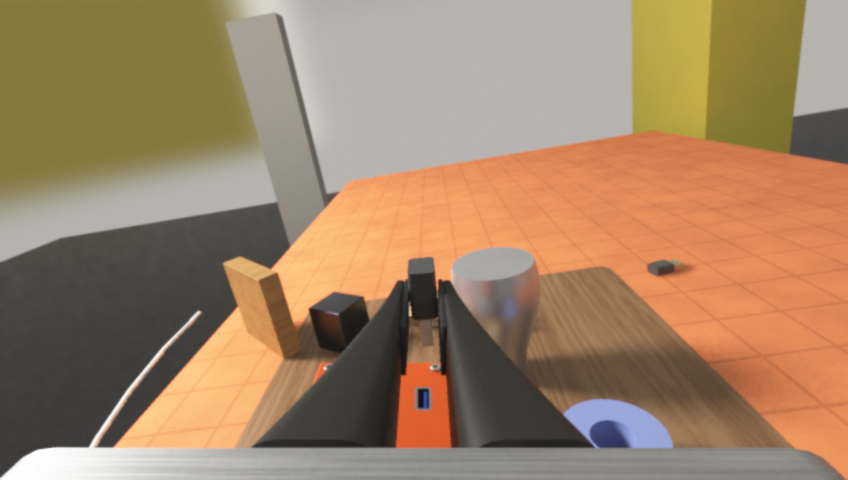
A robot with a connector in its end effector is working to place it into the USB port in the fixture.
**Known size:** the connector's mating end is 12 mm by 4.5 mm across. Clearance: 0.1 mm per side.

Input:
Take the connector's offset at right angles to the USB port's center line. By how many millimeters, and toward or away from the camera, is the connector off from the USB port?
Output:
4.9 mm toward the camera.
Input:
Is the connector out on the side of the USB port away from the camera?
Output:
No
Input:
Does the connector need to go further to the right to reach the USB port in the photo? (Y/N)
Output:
N
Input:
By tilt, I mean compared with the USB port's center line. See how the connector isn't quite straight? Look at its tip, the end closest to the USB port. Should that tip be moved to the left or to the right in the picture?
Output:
Left
